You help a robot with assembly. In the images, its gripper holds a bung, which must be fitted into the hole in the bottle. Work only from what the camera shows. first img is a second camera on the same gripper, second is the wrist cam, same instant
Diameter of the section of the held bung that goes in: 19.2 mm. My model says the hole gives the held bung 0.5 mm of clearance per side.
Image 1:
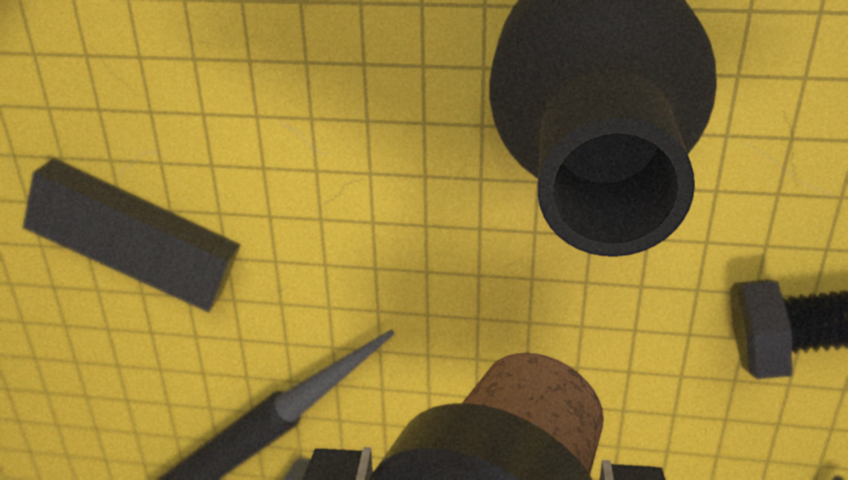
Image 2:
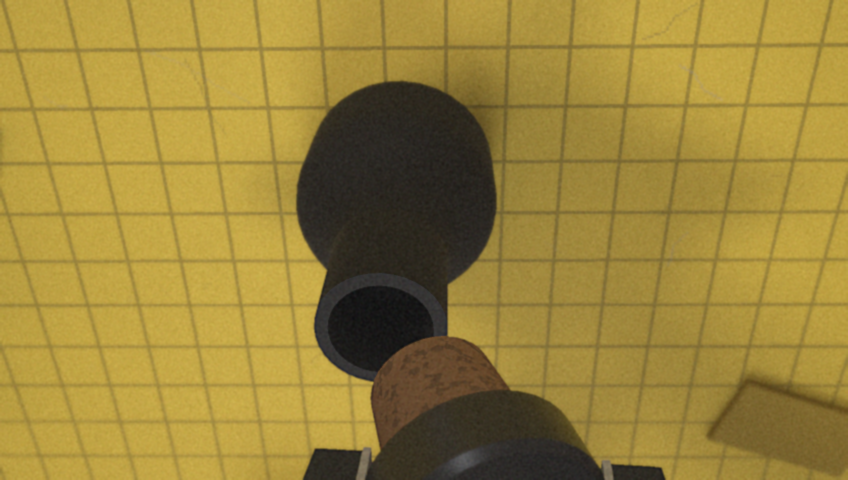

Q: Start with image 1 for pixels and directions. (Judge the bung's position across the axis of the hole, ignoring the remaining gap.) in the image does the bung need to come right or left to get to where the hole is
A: right
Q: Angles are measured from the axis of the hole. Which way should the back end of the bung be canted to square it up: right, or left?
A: It should be canted right.
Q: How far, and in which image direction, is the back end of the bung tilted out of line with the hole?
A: 16.9° to the left
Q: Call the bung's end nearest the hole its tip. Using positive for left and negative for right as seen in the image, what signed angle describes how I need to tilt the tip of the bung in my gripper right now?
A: 16.9°
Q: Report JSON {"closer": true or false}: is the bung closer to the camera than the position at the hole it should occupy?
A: {"closer": false}
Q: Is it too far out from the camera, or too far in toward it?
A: Too far out from the camera, 15 mm.
